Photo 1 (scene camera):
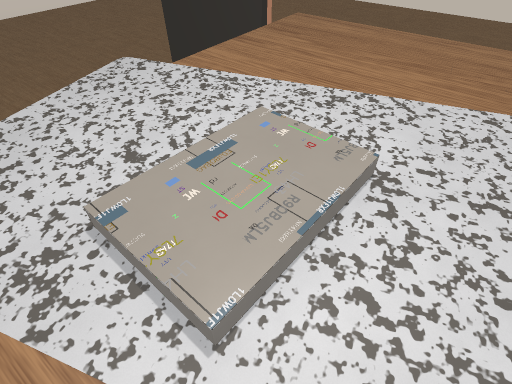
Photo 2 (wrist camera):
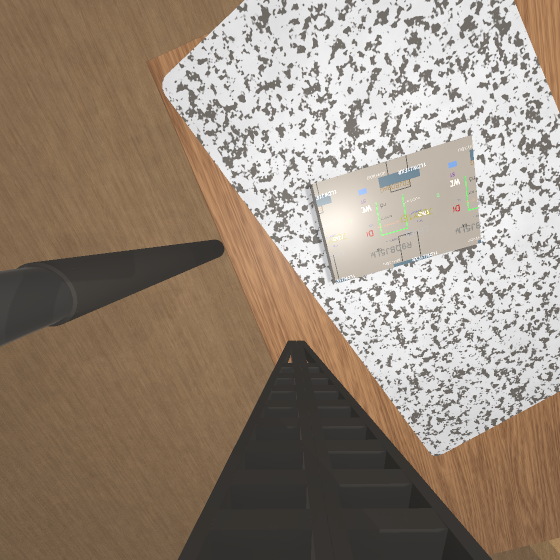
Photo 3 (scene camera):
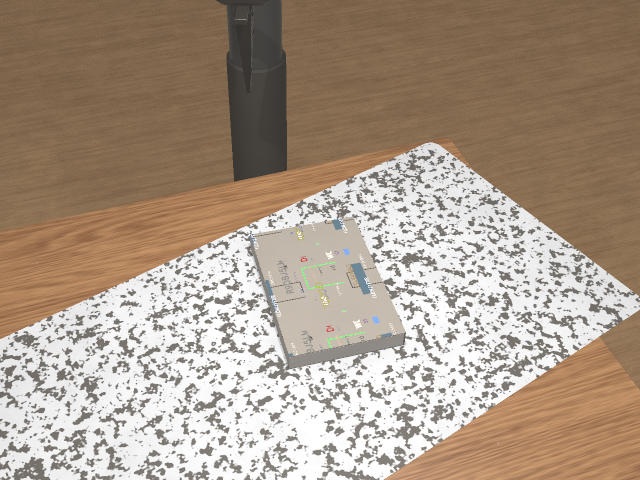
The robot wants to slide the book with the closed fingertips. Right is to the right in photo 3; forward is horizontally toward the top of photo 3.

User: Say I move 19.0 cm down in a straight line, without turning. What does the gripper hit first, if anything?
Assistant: The table
